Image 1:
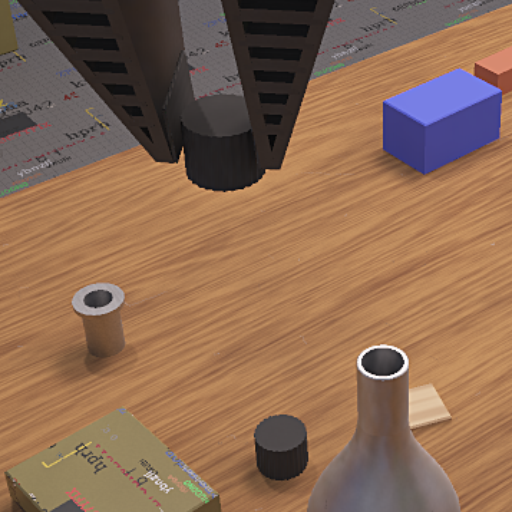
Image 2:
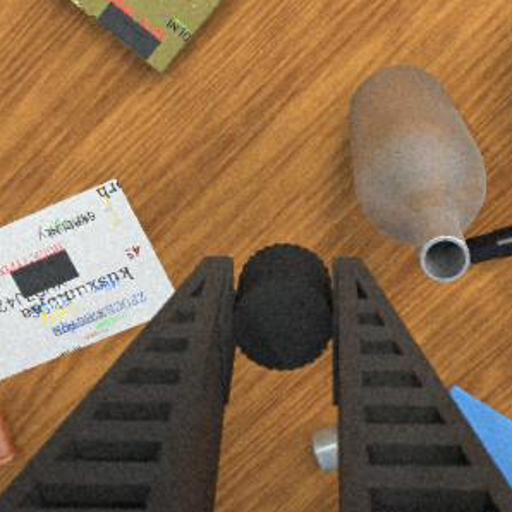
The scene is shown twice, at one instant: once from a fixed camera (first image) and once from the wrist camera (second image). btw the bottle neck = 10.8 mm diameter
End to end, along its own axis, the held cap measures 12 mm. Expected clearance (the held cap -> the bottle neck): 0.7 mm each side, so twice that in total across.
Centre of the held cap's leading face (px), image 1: (226, 169)
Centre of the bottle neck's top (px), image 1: (382, 361)
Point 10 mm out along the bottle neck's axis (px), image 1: (382, 324)
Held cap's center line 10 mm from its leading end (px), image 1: (222, 125)
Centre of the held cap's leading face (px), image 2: (284, 286)
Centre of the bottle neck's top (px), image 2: (445, 259)
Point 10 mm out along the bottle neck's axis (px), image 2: (452, 282)
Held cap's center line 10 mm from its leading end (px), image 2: (282, 317)
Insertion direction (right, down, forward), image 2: [0.02, -0.23, 0.97]
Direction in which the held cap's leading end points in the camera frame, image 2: [0.00, -0.24, 0.97]
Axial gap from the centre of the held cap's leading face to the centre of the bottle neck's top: 36.3 mm
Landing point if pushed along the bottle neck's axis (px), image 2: (293, 203)
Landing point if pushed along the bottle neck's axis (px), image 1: (239, 311)
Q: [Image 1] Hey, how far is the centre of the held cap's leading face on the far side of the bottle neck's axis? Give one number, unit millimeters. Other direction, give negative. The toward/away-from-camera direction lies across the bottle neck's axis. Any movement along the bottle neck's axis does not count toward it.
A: 18.9
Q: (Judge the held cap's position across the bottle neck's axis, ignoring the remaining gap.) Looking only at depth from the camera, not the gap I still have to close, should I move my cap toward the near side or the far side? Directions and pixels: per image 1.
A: Toward the near side.
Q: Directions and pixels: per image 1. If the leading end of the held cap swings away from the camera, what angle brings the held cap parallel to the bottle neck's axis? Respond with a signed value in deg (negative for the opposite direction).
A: -1
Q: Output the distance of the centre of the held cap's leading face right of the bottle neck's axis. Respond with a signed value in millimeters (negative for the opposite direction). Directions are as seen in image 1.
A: -29.3
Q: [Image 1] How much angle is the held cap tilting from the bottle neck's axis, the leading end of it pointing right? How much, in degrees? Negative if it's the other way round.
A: -1
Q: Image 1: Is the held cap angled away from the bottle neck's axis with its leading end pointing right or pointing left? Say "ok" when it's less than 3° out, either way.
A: ok
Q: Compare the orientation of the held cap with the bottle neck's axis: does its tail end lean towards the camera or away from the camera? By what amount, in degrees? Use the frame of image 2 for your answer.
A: Away, 1°
